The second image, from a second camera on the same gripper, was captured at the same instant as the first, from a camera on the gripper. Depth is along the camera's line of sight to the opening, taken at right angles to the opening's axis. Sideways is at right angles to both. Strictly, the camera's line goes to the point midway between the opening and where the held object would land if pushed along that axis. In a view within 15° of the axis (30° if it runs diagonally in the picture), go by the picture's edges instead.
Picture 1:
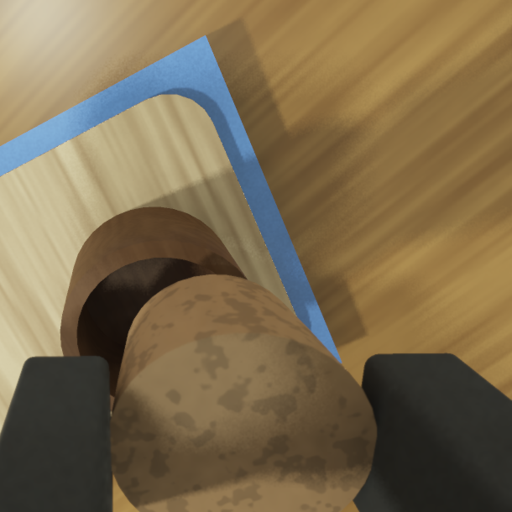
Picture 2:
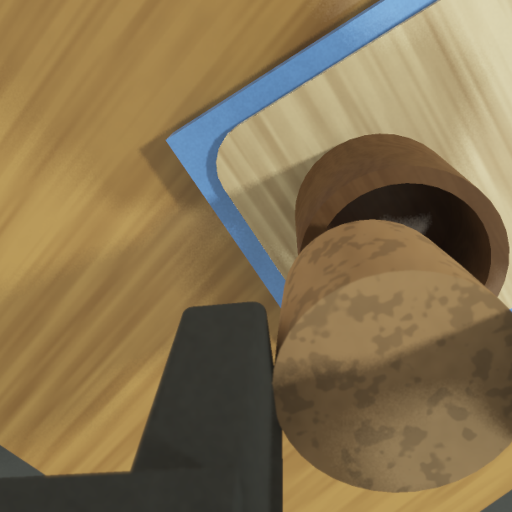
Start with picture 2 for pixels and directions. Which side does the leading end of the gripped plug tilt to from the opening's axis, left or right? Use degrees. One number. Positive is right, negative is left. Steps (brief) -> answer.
Leading end at [367, 299]
20 mm back along its center line: [394, 367]
If it were straight, that would be at [390, 371]
The difference has a component of 4.7 px right
At about 7.05 px/mm, that's 4.7 / 7.05 = 0.7 mm
Its rear end leans asin(0.7 / 20) = 2° that way, so its leading end points left
Answer: -2
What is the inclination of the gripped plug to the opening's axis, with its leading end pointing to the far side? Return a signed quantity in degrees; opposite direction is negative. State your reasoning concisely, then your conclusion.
If it were straight, the gripped plug would be seen about 31° from end-on
It's seen about 30° from end-on
Its rear end leans 31 - 30 = 1° to the near side, so its leading end points to the far side
Answer: 1
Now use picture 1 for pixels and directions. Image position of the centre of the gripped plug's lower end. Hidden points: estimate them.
[211, 353]
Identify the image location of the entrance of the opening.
[160, 337]
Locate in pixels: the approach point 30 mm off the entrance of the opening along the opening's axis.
[177, 435]
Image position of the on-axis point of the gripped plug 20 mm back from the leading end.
[231, 426]
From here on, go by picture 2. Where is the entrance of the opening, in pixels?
[402, 264]
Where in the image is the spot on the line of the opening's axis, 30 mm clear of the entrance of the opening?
[450, 361]
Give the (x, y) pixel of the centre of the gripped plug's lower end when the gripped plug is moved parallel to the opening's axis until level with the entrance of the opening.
[360, 275]
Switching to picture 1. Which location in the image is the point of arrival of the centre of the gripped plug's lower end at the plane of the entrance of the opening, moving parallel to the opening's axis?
[203, 330]
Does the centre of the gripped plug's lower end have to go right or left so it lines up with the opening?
Left
